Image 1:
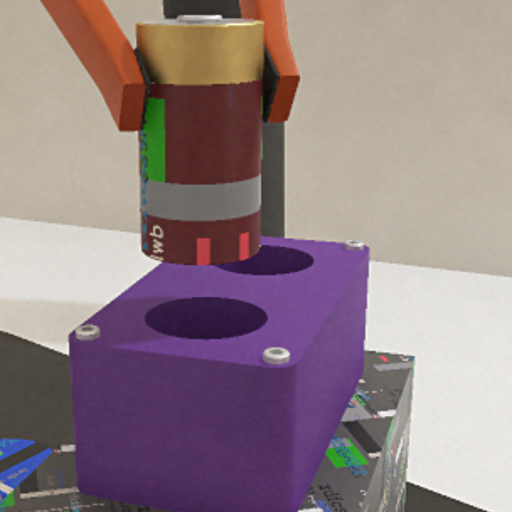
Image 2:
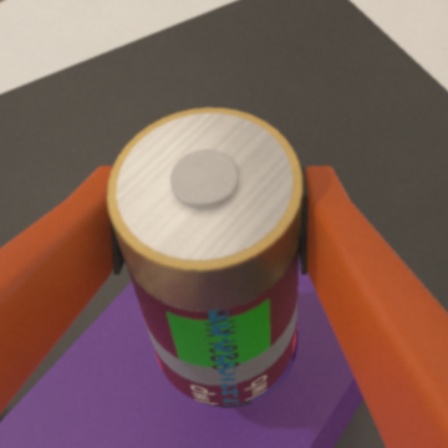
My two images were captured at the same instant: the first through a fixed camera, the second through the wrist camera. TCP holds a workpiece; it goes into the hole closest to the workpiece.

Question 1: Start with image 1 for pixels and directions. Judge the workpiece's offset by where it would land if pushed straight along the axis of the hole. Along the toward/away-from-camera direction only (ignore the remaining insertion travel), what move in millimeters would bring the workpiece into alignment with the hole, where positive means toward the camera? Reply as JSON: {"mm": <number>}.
{"mm": 6}
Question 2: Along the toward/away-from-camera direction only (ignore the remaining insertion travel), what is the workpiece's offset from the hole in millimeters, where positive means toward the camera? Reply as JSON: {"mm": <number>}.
{"mm": -6}
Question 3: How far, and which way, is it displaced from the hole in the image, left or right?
1 mm left
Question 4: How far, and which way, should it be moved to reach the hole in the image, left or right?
1 mm right
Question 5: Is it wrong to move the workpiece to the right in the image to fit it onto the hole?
No
